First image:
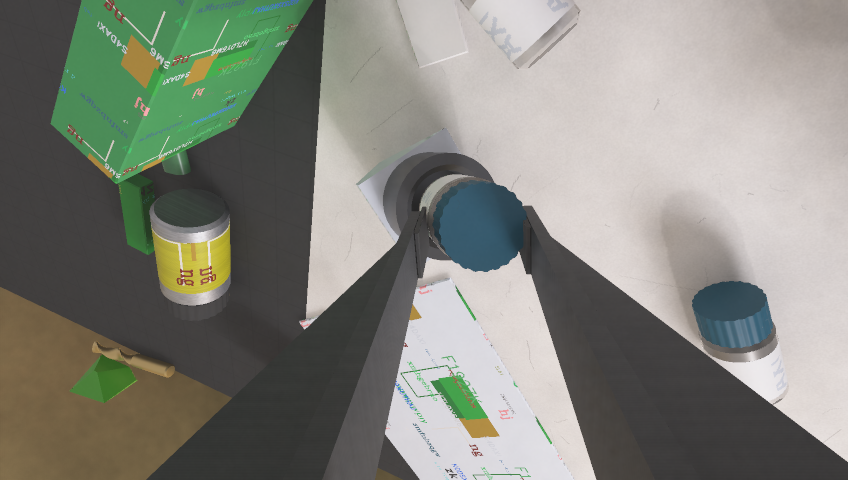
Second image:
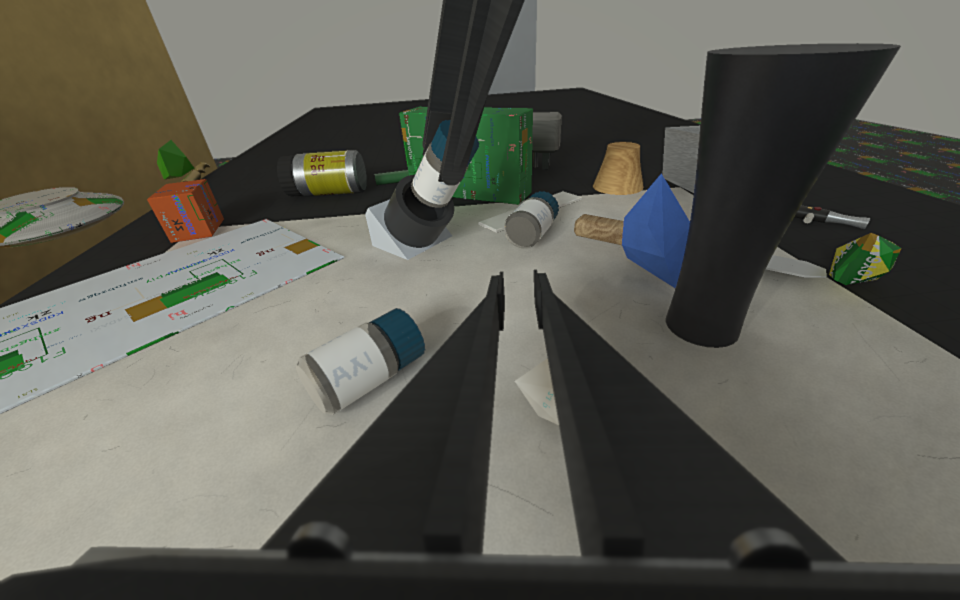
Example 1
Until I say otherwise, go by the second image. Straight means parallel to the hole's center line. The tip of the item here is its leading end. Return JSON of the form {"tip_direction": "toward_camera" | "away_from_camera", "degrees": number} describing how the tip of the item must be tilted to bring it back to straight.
{"tip_direction": "away_from_camera", "degrees": 8}
